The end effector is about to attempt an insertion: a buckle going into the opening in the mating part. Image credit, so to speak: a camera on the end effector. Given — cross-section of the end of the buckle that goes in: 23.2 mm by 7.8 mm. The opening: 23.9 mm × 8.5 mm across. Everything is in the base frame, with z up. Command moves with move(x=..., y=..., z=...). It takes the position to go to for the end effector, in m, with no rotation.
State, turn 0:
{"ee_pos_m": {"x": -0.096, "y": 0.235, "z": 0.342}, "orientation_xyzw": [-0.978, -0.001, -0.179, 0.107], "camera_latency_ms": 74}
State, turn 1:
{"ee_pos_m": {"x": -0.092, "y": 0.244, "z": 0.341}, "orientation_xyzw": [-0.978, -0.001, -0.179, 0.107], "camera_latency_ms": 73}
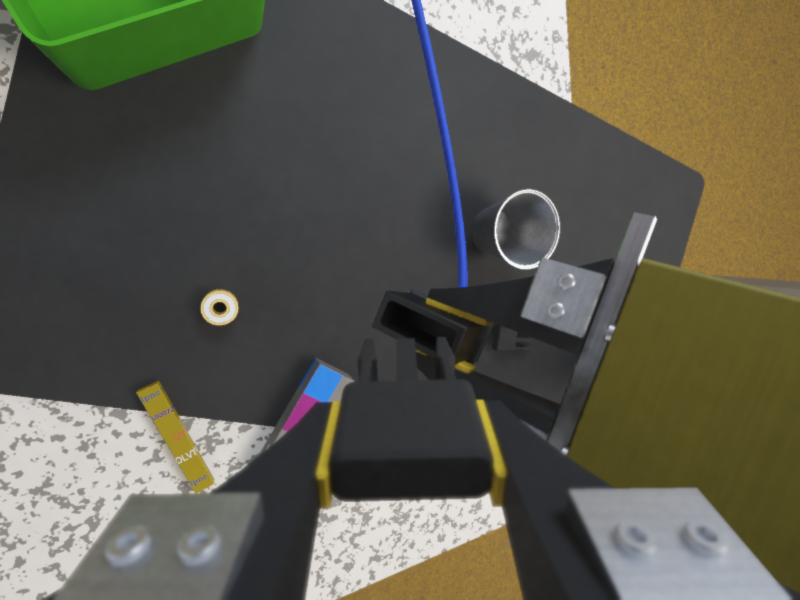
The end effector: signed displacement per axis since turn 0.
{"x": 0.004, "y": 0.009, "z": -0.001}
